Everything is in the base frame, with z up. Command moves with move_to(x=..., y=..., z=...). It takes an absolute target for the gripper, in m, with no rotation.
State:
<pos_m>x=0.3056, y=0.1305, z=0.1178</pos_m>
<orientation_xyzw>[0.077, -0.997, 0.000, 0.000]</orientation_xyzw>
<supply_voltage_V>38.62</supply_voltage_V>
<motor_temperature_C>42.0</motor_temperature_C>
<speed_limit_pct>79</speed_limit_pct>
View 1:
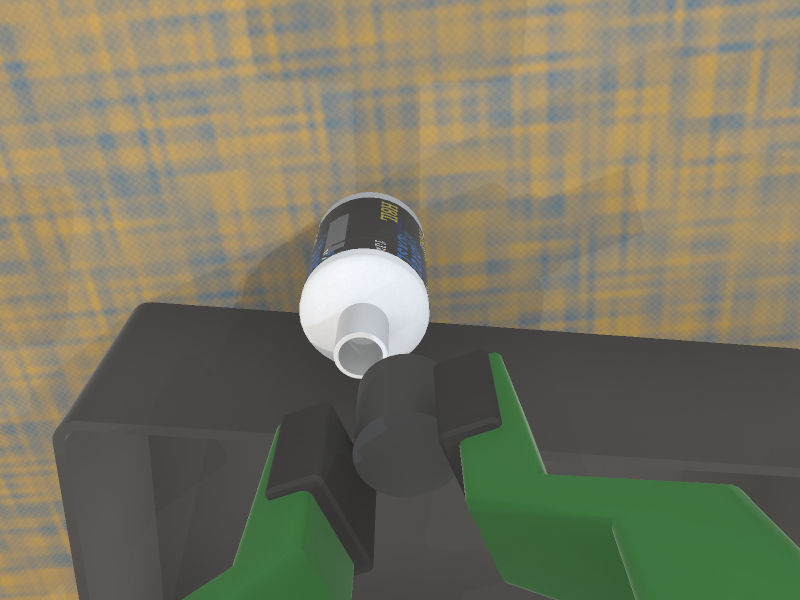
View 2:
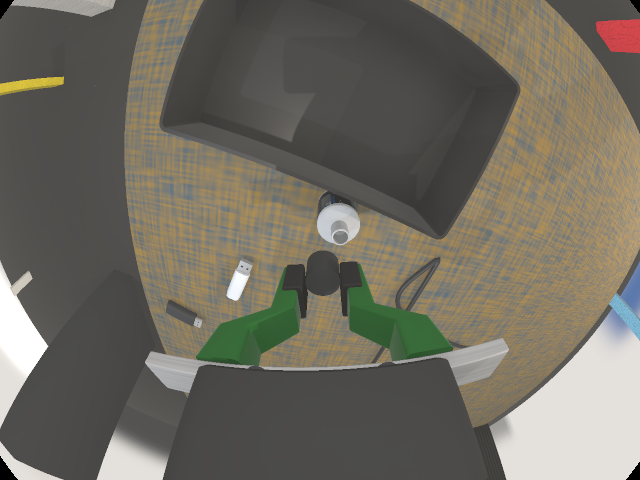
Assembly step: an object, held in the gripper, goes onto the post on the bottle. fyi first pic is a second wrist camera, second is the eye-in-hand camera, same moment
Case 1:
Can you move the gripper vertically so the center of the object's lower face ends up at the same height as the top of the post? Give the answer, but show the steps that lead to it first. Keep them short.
Now at x=0.3056, y=0.1305, z=0.1178
Move by x=0.0000, y=0.0000, z=-0.0217
x: 0.3056 + 0.0000 = 0.3056
y: 0.1305 + 0.0000 = 0.1305
z: 0.1178 - 0.0217 = 0.0961
So: move_to(x=0.3056, y=0.1305, z=0.0961)
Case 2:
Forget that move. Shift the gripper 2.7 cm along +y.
move_to(x=0.3056, y=0.1575, z=0.1178)
